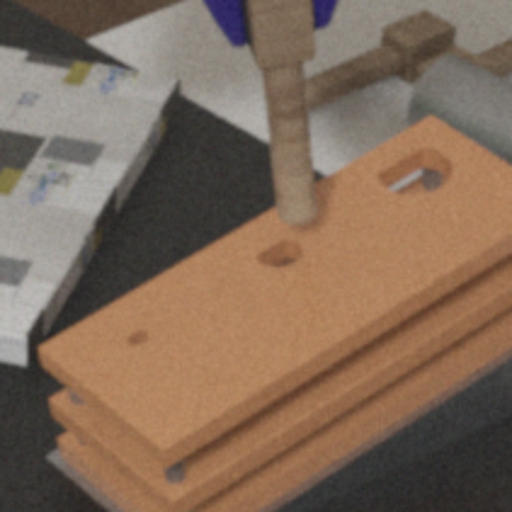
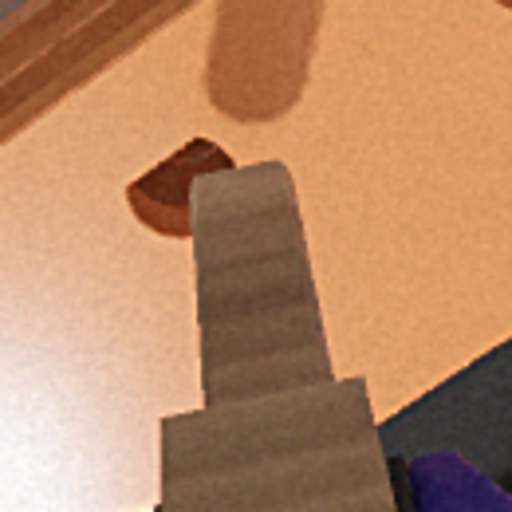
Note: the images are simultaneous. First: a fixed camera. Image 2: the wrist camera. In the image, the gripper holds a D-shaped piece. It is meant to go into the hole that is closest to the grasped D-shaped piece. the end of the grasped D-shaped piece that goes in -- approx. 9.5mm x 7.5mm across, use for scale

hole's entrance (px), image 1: [279, 252]
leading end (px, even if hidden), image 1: [297, 215]
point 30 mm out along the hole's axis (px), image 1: [268, 151]
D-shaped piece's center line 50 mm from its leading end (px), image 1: [278, 32]
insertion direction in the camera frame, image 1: [0.10, 0.67, 0.73]
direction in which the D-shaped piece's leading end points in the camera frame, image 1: [0.10, 0.71, 0.70]
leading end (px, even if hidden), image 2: [242, 191]
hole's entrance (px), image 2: [183, 187]
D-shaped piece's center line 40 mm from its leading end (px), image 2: [274, 435]
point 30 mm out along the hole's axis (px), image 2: [192, 363]
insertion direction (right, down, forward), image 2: [-0.07, -0.36, 0.93]
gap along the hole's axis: 8 mm
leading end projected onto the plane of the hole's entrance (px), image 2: [237, 152]
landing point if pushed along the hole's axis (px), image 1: [300, 240]
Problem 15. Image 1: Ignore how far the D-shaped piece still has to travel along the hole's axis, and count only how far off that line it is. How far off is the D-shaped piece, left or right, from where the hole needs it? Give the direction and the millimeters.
5 mm right
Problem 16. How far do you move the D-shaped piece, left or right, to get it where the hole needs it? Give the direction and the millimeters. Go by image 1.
5 mm left
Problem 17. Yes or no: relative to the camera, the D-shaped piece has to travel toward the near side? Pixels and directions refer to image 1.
Yes
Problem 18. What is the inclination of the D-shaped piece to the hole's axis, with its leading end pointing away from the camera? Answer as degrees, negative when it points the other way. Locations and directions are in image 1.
-3
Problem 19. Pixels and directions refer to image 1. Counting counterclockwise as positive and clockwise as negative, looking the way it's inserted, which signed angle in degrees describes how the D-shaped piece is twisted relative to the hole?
-26°
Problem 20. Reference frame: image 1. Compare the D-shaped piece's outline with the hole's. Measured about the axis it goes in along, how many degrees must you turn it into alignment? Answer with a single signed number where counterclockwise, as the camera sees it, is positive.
+26 degrees
